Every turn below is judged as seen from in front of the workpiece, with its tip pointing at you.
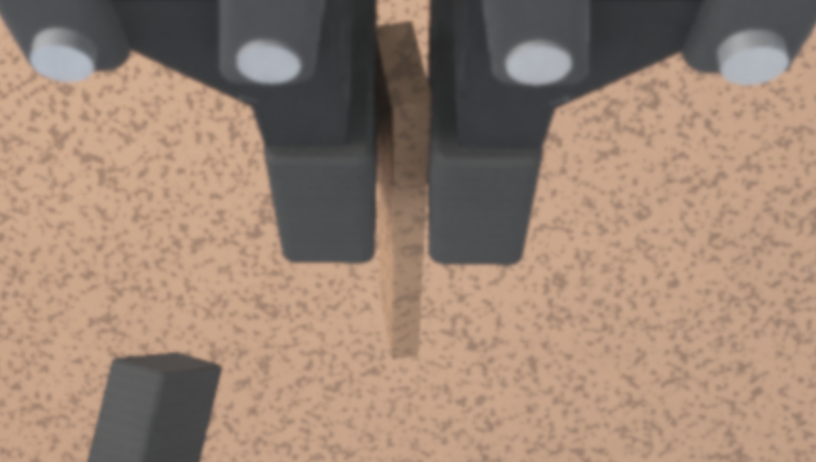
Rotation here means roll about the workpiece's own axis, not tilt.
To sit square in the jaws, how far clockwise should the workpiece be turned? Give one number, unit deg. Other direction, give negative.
-11
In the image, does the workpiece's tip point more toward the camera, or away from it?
away
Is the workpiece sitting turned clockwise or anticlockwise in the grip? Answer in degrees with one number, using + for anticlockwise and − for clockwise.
-11
